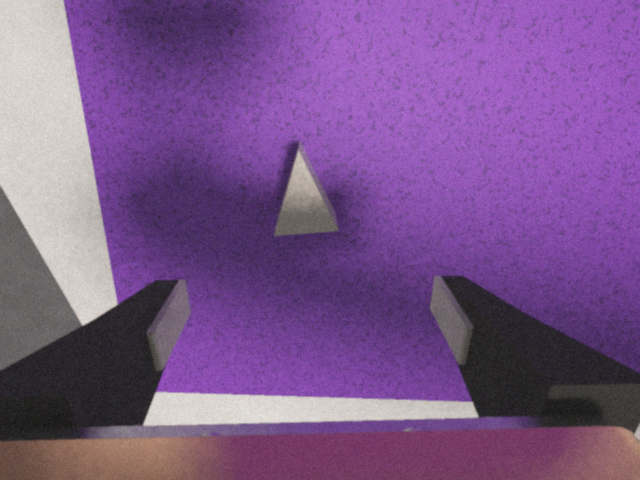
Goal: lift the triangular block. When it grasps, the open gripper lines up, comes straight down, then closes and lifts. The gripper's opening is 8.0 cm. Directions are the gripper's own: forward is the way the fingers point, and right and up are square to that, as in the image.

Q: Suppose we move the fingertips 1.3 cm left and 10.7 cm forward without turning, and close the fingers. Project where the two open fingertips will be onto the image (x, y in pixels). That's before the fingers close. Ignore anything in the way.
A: (219, 196) and (355, 195)

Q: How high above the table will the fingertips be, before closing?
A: 0.8 cm

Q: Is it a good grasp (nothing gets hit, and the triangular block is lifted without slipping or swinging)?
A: Yes.

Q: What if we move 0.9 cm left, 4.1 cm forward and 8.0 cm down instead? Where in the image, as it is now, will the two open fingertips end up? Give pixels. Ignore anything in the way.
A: (216, 384) and (371, 381)

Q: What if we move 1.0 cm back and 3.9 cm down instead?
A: (196, 410) and (427, 404)

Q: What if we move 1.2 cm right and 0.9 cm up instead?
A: (223, 270) and (473, 266)

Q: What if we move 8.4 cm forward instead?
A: (234, 209) and (384, 208)

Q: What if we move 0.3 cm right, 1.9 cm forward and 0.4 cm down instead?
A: (213, 277) and (423, 274)

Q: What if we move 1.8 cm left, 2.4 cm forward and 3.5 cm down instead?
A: (173, 336) and (362, 332)

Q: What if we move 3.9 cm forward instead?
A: (215, 245) and (404, 243)
